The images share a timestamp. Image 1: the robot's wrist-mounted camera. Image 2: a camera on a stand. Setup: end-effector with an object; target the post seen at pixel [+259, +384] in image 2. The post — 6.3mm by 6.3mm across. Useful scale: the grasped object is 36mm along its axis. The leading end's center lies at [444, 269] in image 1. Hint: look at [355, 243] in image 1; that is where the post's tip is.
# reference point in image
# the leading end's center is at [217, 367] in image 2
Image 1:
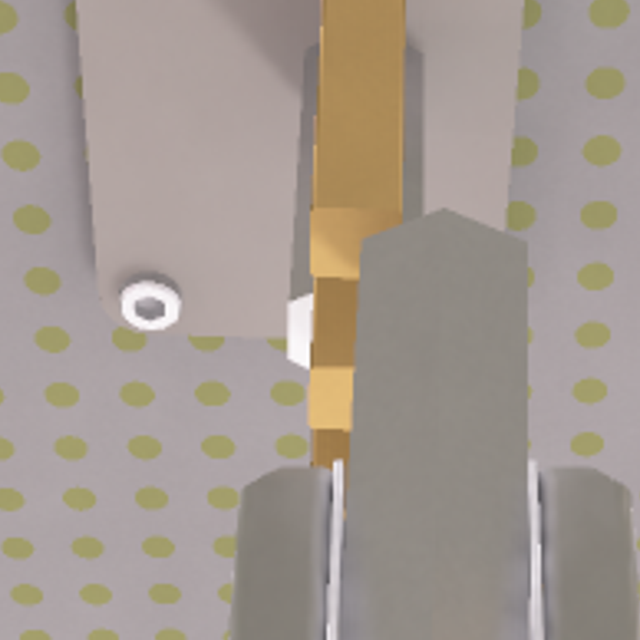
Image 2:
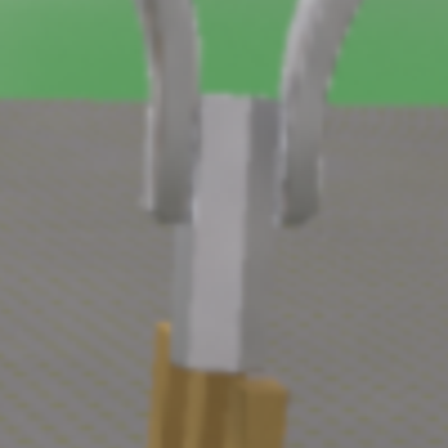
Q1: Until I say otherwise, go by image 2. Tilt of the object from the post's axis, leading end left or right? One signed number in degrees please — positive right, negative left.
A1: +2
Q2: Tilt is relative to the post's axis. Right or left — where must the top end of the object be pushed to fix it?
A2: It must be pushed to the right.
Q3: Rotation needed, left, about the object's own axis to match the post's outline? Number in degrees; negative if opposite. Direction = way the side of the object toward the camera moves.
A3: +2
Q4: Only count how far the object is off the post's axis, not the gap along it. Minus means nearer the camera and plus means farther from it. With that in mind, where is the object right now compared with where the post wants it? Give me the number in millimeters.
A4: -2 mm
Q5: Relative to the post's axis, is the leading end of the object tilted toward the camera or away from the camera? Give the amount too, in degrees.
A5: Toward, 7°
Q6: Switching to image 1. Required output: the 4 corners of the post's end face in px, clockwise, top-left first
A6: [310, 207], [402, 210], [399, 279], [310, 276]
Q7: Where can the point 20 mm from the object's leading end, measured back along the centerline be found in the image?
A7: [437, 502]
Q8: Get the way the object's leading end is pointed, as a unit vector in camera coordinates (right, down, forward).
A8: [0.02, -0.81, 0.59]
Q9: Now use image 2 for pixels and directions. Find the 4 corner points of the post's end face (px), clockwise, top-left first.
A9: [229, 378], [272, 377], [290, 390], [246, 391]
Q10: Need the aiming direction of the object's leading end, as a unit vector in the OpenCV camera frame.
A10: [-0.05, 1.00, -0.07]
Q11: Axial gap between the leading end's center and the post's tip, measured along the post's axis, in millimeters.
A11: 2 mm
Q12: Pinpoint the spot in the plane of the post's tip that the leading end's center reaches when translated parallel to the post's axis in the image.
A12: [216, 384]
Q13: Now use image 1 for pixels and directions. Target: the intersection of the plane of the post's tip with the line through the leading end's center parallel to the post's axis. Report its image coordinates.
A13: [444, 247]
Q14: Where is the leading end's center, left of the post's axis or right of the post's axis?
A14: Right
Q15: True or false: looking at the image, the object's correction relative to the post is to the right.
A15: False
